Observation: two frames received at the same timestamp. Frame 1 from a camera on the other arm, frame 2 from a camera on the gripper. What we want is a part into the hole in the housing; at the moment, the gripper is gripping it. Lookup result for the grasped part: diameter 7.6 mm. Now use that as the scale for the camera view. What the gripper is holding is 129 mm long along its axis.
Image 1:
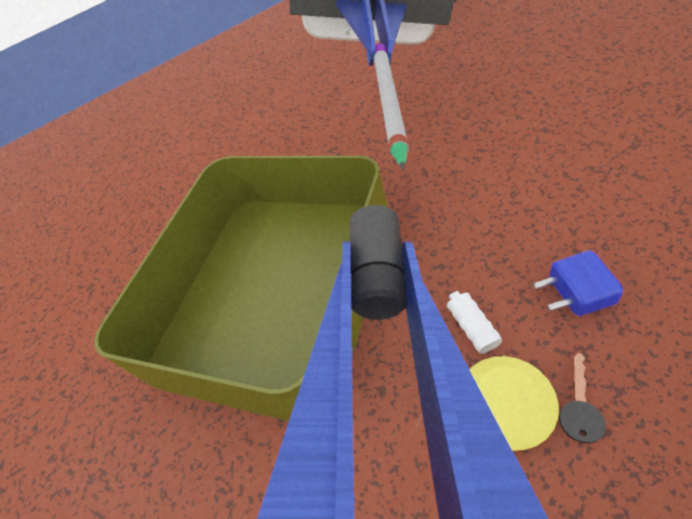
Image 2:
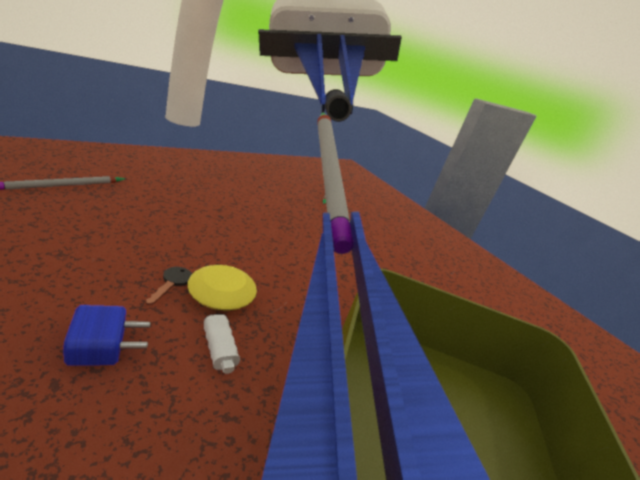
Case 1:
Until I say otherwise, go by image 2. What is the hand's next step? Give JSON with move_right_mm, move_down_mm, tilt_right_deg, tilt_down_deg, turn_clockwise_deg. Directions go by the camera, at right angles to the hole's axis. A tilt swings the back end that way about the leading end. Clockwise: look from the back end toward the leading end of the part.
{"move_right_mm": 11.7, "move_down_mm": 1.7, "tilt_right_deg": 0, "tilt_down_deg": -10, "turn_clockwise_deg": 0}
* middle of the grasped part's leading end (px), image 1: (403, 169)
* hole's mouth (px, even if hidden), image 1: (374, 221)
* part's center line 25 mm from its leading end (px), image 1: (396, 136)
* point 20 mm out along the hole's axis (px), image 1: (372, 180)
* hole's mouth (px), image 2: (338, 108)
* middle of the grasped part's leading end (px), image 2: (322, 112)
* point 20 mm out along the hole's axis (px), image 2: (341, 114)
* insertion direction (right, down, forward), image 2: [-0.04, -0.46, 0.89]
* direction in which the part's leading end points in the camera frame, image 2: [-0.05, -0.60, 0.80]
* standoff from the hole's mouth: 24.6 mm
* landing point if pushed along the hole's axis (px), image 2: (321, 106)
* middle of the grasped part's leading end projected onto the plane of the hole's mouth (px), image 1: (408, 219)
